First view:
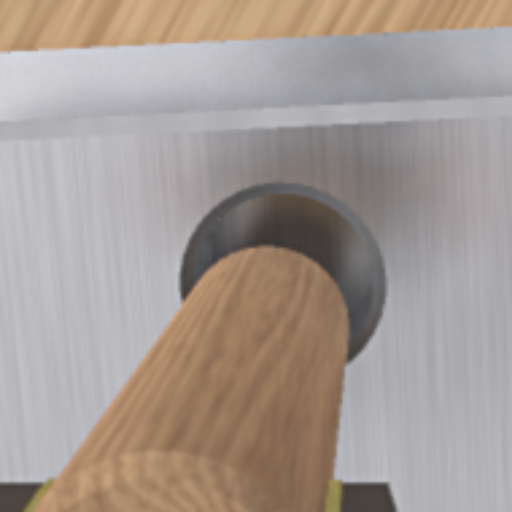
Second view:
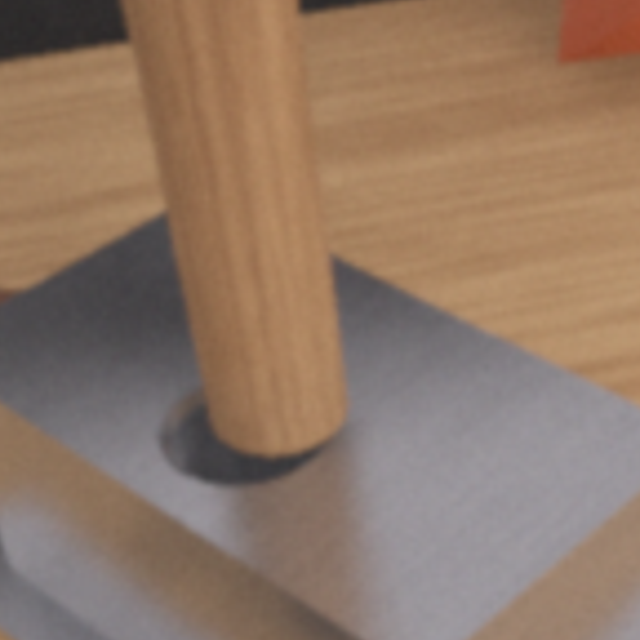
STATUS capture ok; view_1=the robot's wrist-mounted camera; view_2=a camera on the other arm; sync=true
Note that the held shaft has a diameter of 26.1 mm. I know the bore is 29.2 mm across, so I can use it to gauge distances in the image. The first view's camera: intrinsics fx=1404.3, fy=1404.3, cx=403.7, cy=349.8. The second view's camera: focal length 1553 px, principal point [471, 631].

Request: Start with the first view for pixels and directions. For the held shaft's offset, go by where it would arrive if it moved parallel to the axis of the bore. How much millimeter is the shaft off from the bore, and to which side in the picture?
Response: 2.5 mm to the left
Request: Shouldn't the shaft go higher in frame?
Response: Yes
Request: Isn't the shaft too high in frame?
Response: No
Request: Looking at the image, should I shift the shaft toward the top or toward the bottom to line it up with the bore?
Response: Shift it toward the top of the image.
